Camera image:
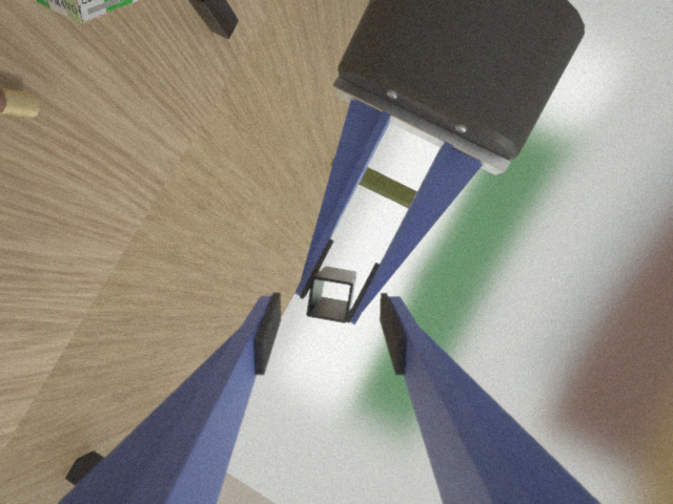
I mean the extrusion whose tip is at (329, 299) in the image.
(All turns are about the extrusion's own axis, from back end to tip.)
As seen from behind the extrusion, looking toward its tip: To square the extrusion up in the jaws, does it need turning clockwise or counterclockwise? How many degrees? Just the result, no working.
17.8° counterclockwise
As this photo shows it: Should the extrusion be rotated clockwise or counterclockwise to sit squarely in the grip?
clockwise
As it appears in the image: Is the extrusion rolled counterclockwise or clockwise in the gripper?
counterclockwise
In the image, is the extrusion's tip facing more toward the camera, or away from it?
toward
